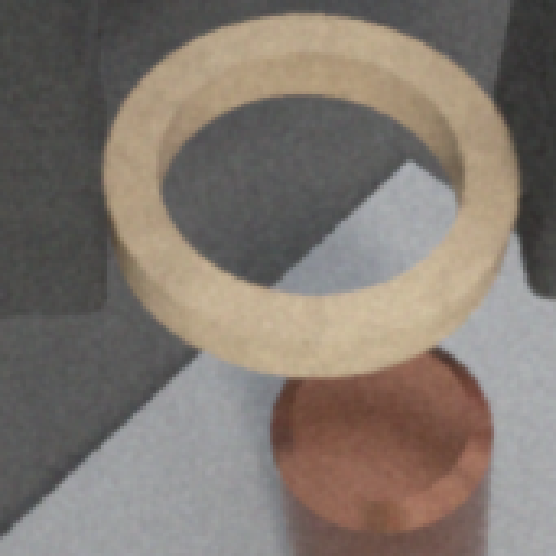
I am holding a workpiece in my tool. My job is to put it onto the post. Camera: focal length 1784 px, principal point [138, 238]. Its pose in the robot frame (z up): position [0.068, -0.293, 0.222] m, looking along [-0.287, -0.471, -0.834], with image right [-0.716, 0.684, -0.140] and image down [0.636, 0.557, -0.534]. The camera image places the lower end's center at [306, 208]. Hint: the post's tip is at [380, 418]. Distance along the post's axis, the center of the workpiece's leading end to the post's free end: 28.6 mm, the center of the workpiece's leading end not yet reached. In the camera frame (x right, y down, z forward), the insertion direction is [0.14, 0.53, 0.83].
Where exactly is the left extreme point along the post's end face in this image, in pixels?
[291, 425]
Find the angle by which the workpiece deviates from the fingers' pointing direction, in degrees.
0.0°
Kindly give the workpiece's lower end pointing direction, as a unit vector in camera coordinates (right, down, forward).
[0.03, 0.58, 0.81]
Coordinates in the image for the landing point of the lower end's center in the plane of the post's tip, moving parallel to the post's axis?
[326, 386]
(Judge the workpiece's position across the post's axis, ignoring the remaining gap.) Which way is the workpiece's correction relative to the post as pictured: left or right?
Right
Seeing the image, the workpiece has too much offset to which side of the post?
The left
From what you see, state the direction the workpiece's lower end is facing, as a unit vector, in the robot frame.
[0.12, -0.04, -0.99]
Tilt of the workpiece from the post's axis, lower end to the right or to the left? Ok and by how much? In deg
Left, 6.4°
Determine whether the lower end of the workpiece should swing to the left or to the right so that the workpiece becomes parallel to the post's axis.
Right
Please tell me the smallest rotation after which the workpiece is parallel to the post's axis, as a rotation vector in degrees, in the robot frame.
[2, 7, 0]
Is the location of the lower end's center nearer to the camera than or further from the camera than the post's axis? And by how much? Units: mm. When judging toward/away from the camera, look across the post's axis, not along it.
Further, 4 mm
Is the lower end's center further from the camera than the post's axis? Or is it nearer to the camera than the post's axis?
Further
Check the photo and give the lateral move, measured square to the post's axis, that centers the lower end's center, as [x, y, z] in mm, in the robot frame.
[-0.8, 5.5, 0.0]
